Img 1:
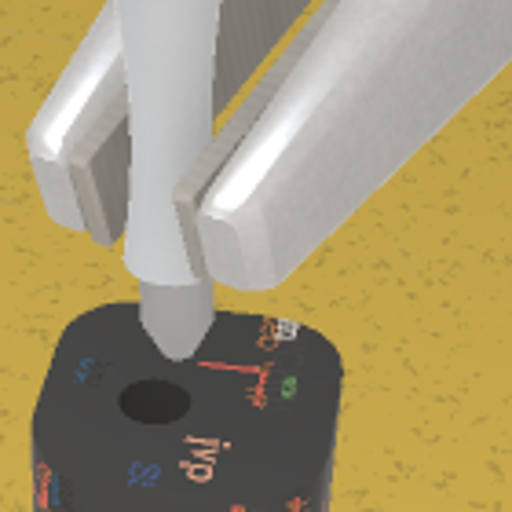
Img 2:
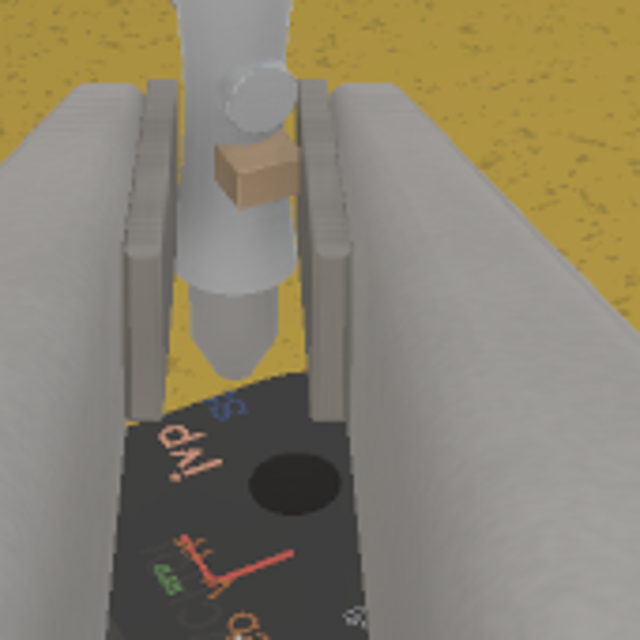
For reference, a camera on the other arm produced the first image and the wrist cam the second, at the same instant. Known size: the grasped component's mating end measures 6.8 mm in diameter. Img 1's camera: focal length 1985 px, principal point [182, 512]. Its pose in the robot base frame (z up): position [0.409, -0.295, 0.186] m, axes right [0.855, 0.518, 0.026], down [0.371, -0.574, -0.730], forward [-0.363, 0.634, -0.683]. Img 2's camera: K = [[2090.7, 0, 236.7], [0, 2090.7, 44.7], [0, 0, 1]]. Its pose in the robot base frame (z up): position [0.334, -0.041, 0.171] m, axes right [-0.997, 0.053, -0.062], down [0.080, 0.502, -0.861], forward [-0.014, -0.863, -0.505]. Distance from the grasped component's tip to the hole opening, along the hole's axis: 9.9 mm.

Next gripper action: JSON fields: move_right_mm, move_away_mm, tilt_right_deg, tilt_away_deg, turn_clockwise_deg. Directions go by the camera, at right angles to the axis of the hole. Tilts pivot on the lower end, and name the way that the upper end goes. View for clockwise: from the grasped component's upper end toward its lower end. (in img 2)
{"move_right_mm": 4.1, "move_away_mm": -2.5, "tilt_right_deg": -4, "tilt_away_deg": 0, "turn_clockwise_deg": 0}
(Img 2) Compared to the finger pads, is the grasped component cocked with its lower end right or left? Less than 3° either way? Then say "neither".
neither
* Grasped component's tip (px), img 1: [178, 350]
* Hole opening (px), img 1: [154, 400]
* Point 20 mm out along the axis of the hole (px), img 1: [158, 235]
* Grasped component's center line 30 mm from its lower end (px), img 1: [169, 64]
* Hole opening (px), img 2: [295, 482]
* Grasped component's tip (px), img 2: [234, 367]
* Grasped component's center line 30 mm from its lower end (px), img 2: [233, 30]
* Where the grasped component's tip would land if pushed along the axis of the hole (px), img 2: [242, 465]
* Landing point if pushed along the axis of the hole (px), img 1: [175, 429]
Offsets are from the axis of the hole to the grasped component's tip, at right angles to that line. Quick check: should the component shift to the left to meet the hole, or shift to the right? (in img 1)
It should shift to the left.
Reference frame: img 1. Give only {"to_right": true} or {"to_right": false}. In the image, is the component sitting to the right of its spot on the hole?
{"to_right": true}
